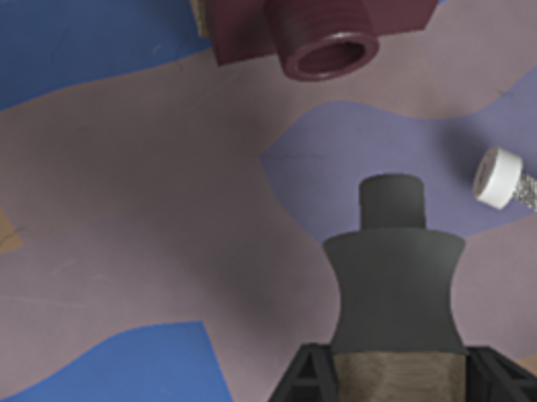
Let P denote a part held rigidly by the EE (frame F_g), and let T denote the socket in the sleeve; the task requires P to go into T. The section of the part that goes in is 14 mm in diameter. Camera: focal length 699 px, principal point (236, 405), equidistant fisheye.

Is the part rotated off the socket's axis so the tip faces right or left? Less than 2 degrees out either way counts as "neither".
right
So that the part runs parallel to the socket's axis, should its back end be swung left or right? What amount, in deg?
right, 13 degrees
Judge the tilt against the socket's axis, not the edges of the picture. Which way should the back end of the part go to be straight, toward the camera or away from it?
Away from the camera, by 5°.
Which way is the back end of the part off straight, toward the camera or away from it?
Toward the camera, by 5°.
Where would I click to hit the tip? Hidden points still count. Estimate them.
(391, 183)
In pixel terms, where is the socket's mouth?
(332, 59)
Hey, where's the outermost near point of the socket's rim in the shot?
(326, 45)
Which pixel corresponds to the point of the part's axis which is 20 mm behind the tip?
(394, 274)
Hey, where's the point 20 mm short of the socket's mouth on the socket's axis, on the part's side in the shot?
(357, 139)
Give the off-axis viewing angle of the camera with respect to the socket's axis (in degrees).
66 degrees
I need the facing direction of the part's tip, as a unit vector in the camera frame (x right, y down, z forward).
[0.00, -1.00, 0.00]
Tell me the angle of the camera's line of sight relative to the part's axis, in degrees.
72 degrees
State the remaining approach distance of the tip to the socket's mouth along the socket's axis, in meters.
0.0318 m
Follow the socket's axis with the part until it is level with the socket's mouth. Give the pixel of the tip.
(349, 53)
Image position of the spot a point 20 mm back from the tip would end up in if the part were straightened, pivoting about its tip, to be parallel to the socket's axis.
(417, 273)
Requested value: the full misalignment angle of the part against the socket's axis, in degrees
14 degrees
